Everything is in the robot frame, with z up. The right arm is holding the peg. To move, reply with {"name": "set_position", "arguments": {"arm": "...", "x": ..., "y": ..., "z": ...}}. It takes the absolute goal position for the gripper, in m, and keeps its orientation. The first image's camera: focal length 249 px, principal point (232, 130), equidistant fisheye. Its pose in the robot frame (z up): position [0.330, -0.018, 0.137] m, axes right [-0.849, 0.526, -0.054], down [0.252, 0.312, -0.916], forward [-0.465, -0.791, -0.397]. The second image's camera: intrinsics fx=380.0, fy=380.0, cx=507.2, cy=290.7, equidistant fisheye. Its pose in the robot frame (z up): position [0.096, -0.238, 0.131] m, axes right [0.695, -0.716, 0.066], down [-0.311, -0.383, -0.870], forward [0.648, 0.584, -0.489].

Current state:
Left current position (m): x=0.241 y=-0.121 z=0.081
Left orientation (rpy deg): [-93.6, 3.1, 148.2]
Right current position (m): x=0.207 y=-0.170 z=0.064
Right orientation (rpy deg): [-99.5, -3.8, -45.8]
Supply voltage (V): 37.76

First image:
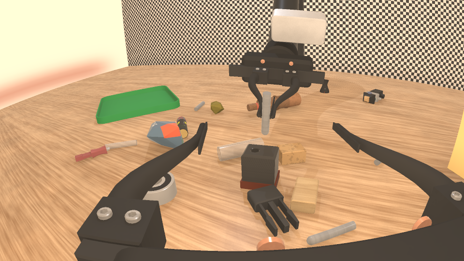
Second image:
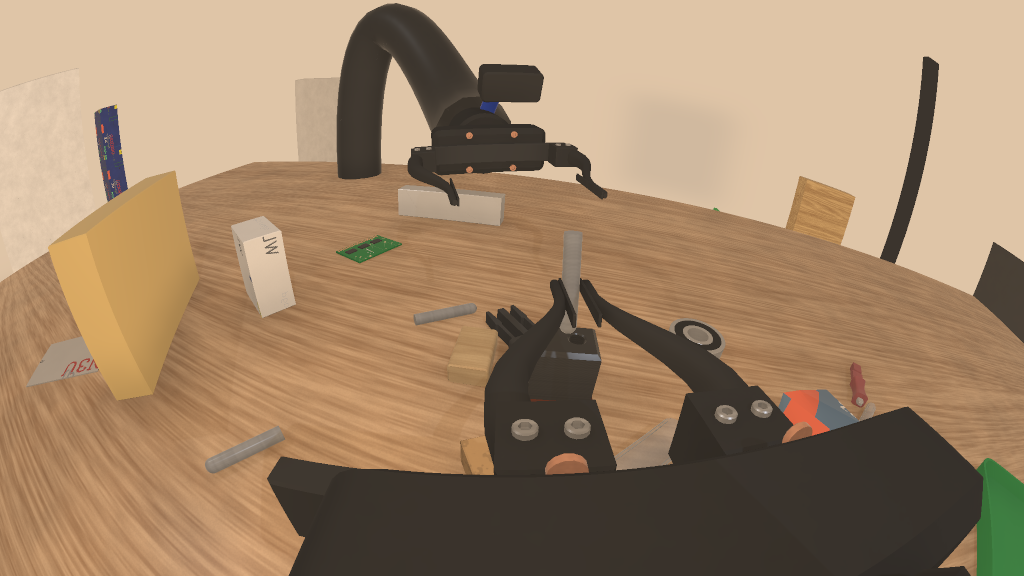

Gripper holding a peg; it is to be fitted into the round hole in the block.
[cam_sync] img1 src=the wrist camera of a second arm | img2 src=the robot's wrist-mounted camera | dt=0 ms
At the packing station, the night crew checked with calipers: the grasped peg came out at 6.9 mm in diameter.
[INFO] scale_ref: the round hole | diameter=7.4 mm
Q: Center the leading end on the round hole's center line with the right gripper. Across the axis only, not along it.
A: {"name": "set_position", "arguments": {"arm": "right", "x": 0.220, "y": -0.168, "z": 0.064}}

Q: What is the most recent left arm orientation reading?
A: [-93.6, 3.1, 148.2]
